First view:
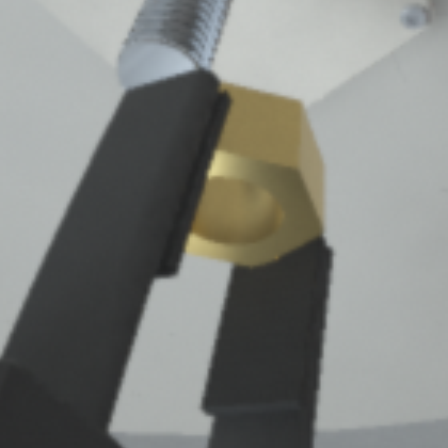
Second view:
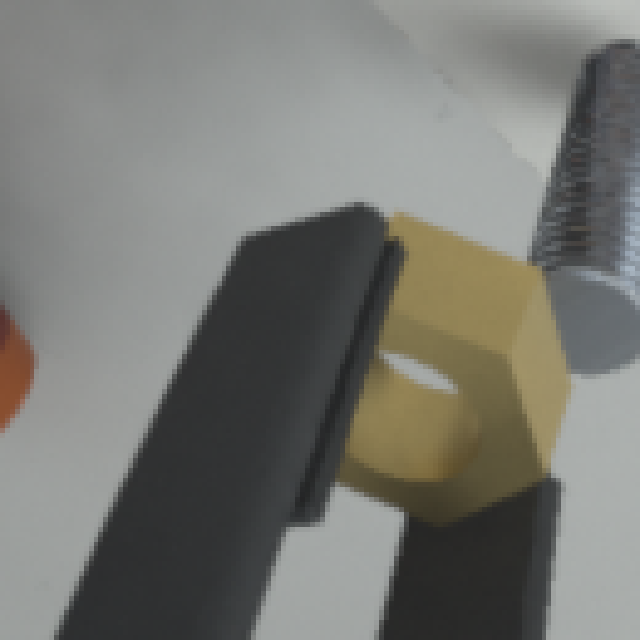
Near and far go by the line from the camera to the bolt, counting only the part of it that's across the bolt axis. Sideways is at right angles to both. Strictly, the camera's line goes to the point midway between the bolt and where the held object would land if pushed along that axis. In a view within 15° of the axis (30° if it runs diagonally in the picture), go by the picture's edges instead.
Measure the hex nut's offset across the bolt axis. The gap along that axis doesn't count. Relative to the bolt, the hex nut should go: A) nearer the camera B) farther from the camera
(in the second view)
B
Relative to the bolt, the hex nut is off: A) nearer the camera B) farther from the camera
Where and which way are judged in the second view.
A
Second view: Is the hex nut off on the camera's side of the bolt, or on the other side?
the camera's side
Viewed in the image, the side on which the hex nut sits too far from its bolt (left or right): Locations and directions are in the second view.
Left
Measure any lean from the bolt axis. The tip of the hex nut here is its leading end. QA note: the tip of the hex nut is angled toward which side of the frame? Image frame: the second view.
Right
